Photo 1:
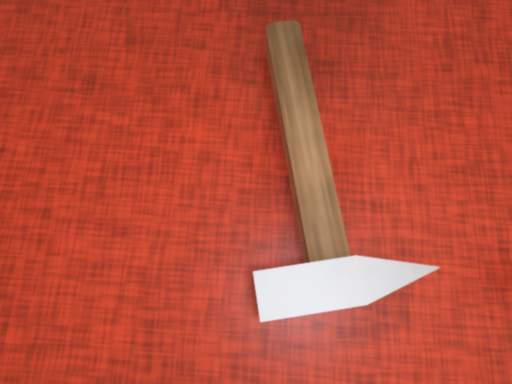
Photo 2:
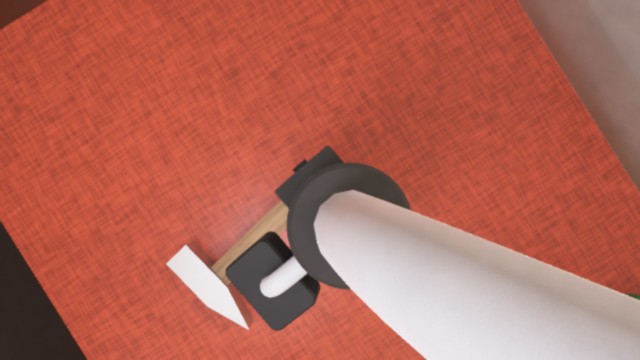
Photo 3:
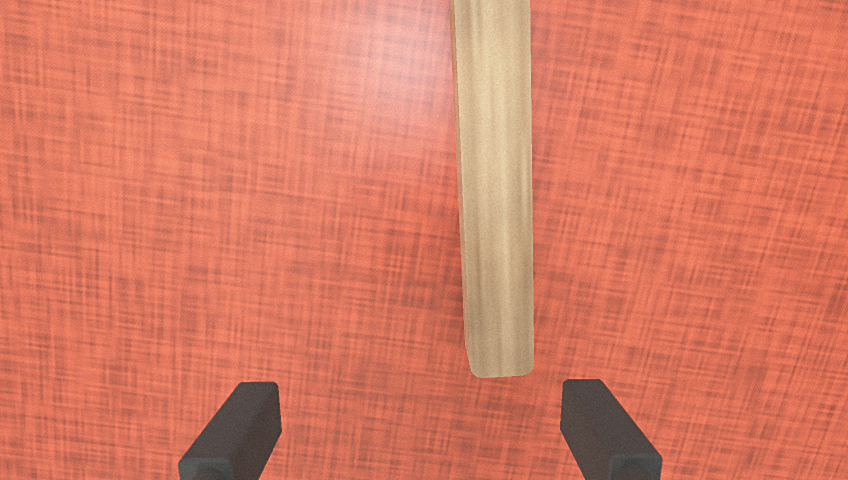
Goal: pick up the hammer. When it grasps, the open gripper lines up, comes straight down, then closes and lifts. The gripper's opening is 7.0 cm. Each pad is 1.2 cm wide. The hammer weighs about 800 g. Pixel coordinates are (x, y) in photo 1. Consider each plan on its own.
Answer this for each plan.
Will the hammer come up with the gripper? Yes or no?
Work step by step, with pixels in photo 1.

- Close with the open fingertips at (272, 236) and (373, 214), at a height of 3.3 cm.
Way in: clear.
Between the pads: nothing. They close 1.0 cm short of it.
Answer: No

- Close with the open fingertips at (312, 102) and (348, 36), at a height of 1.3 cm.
Way in: a finger hits the hammer at (305, 92).
Answer: No
